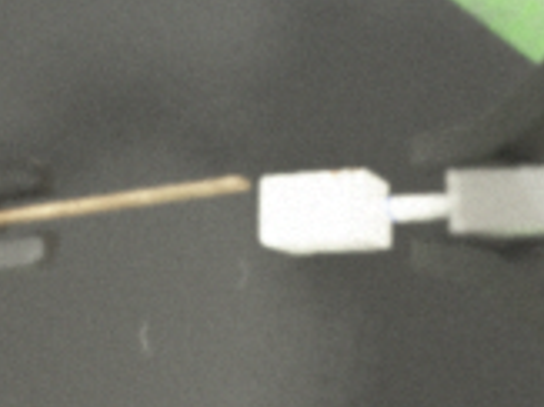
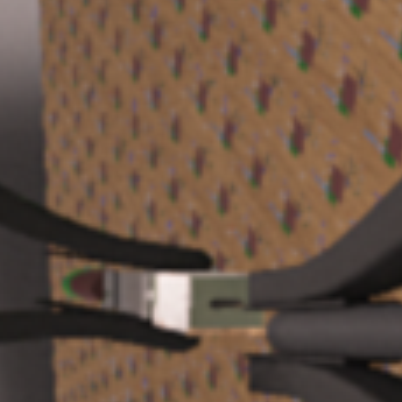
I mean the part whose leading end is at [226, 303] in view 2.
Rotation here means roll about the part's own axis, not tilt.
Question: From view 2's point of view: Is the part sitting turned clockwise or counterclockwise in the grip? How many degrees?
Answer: counterclockwise, 8 deg
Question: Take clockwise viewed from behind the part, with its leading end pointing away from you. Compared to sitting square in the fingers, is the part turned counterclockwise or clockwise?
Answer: clockwise
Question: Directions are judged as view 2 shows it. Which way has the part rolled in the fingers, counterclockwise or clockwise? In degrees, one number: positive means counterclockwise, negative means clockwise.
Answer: 8
